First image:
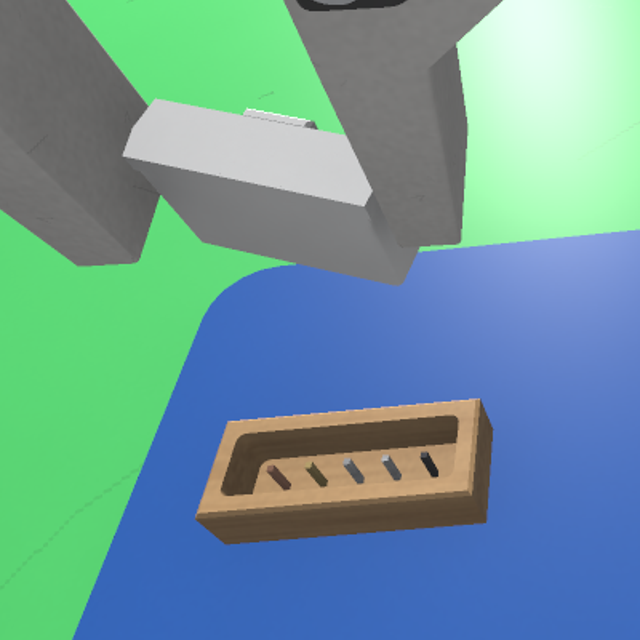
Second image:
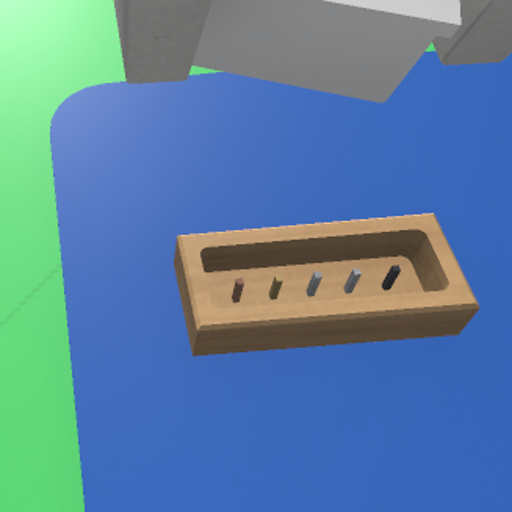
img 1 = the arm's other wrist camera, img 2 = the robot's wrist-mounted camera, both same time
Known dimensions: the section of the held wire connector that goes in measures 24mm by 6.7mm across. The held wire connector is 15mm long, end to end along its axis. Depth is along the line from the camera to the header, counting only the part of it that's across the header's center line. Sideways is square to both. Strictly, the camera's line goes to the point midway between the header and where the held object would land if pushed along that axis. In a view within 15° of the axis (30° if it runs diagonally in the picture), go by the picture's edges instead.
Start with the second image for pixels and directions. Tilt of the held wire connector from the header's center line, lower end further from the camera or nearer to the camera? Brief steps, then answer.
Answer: If it were straight, the held wire connector would be seen about 45° from end-on
It's seen about 38° from end-on
Its back end leans 45 - 38 = 7° nearer to the camera, so its lower end points further from the camera
Answer: further

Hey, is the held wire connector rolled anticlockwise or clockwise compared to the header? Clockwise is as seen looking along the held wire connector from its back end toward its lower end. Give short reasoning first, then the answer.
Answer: Across its lower end, its midline runs from [165, 37] to [385, 79]
Matched to the header, that would run from [165, 64] to [380, 51]
So it's rolled about 18° clockwise
Answer: clockwise

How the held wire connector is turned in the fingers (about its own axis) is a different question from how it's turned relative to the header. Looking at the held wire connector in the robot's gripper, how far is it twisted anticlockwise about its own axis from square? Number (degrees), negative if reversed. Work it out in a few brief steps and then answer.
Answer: Across its lower end, its midline runs from [165, 37] to [385, 79]
Square in the fingers, that would run from [165, 64] to [380, 51]
So it's rolled about 18° clockwise
Answer: -18

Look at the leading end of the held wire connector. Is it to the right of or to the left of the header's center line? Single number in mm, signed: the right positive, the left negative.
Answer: -10.9

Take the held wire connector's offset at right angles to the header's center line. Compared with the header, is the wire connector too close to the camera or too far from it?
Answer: Too far

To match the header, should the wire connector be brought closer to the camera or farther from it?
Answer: Closer
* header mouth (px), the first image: [341, 454]
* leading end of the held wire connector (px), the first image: [312, 240]
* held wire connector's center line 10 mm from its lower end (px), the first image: [275, 183]
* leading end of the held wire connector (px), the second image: [273, 57]
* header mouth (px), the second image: [320, 268]
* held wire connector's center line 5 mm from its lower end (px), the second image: [285, 31]
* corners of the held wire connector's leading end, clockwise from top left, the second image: [169, 14], [385, 54], [385, 105], [160, 60]
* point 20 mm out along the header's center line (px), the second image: [367, 157]
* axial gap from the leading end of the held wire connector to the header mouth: 13.4 mm
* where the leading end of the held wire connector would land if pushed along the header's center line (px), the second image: [256, 132]
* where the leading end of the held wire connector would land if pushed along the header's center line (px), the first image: [355, 316]
